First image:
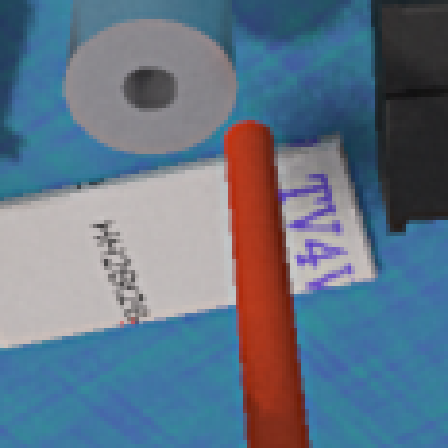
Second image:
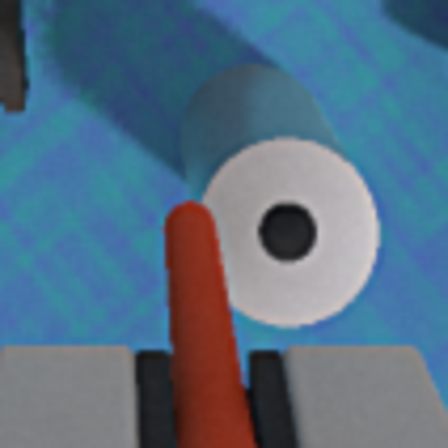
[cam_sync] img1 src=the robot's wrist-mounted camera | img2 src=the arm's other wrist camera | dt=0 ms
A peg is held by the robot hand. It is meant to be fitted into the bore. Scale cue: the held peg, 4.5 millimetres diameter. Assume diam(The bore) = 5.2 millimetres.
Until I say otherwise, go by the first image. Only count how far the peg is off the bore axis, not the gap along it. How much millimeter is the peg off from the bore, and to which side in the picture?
8.9 mm to the right
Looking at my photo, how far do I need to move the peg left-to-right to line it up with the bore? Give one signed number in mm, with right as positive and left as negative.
-8.9 mm
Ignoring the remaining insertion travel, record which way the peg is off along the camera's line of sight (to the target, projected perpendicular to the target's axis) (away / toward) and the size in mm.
Away, 2.0 mm
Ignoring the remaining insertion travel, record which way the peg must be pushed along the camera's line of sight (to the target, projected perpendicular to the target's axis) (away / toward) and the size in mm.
Toward, 2.0 mm
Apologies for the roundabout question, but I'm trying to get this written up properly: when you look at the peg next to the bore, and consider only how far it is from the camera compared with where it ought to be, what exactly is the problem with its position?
It's too far from the camera
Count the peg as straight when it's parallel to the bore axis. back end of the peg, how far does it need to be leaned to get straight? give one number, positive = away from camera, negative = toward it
-1.5°
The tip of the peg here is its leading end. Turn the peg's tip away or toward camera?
away
